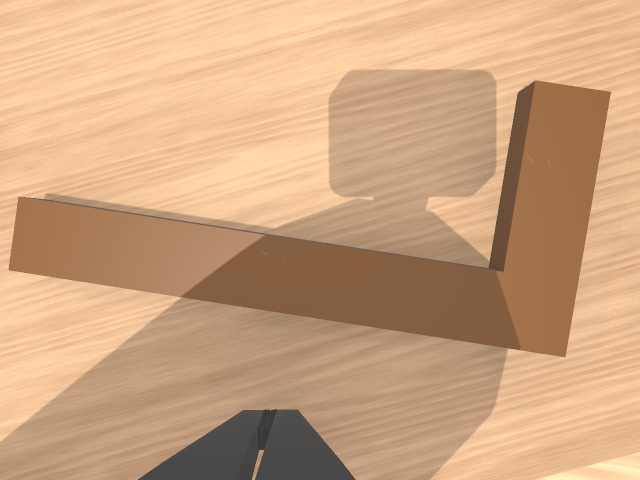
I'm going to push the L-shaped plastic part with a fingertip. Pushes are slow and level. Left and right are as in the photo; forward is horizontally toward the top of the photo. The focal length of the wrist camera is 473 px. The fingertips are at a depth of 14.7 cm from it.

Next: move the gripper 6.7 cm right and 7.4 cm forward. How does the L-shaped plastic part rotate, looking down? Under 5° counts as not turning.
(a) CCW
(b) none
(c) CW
a
